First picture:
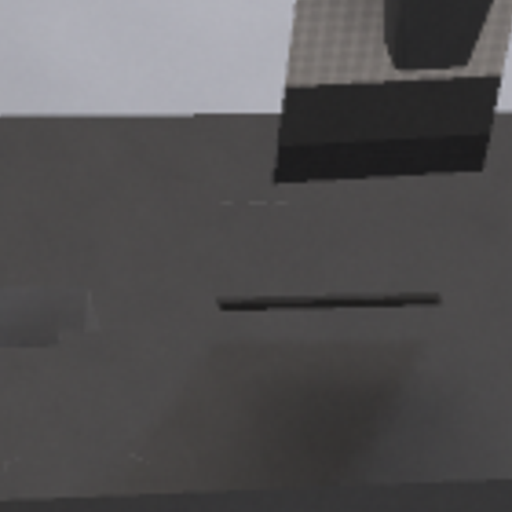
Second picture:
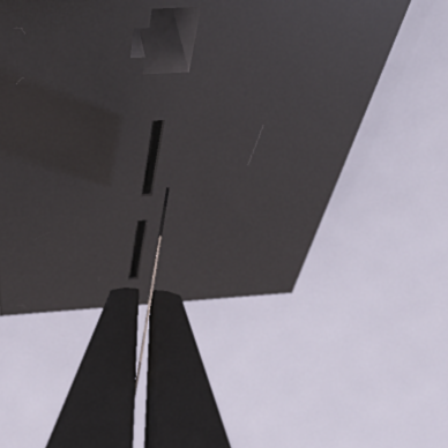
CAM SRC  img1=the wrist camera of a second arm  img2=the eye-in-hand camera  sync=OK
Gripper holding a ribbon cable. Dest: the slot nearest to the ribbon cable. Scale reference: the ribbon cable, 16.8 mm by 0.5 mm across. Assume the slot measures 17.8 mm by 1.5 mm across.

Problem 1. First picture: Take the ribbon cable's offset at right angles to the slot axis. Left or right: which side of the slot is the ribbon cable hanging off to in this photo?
right
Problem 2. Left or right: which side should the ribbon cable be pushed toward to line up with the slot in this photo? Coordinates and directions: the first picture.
left
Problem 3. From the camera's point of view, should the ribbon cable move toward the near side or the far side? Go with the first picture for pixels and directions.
Toward the near side.
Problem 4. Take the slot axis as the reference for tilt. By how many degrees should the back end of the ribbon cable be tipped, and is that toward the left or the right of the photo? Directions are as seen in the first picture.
2°, toward the left.
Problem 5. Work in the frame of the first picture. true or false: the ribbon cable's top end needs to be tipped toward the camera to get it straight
false
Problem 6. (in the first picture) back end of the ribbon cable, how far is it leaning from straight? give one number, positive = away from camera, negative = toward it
-17°
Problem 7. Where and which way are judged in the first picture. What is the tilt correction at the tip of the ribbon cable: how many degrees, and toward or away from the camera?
17° toward the camera
